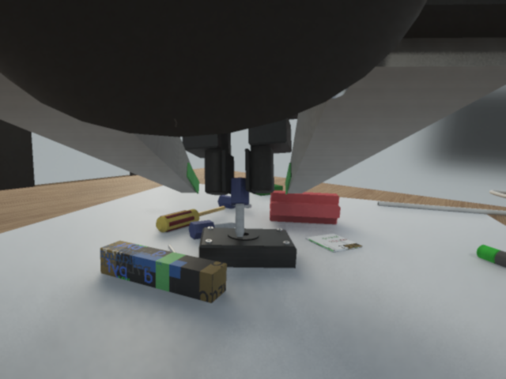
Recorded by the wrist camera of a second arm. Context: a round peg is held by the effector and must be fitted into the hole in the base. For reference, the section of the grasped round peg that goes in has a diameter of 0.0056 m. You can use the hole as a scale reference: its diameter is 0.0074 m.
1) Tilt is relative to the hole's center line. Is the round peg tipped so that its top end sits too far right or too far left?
left
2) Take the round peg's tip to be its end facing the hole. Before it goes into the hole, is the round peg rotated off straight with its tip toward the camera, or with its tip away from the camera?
It's rotated with its tip toward the camera.
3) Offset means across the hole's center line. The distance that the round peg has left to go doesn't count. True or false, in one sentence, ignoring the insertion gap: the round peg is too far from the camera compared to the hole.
False, it is not too far from the camera.
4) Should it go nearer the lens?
No
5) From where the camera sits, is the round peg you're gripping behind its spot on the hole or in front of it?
In front
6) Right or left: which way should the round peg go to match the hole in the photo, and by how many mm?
Right, 2.2 mm
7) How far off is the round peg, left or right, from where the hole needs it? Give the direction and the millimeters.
2.2 mm left
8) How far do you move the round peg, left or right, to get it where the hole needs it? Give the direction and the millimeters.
2.2 mm right
